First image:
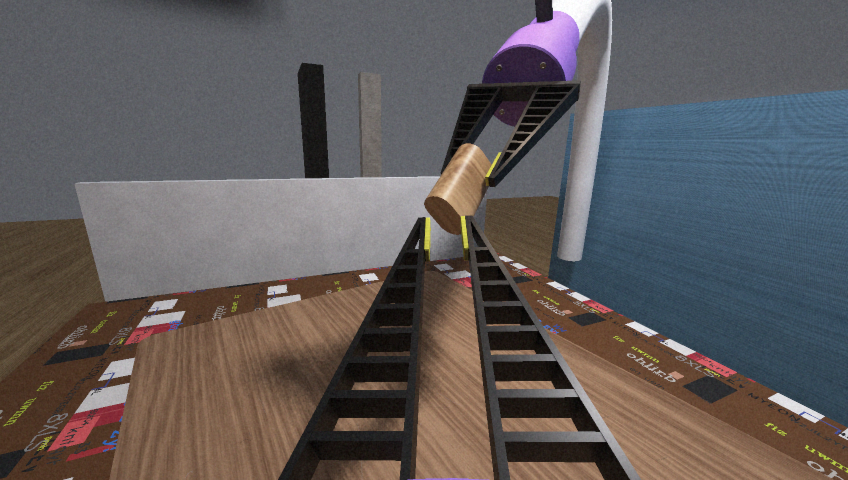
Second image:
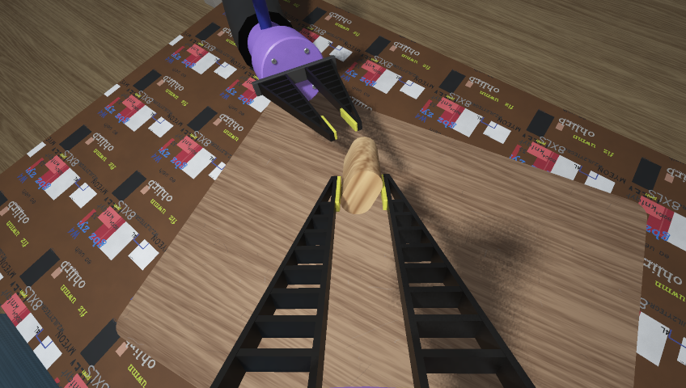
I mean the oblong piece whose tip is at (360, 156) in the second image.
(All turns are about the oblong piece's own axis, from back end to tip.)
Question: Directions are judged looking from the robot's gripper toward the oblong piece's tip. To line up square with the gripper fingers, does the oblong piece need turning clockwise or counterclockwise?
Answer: counterclockwise
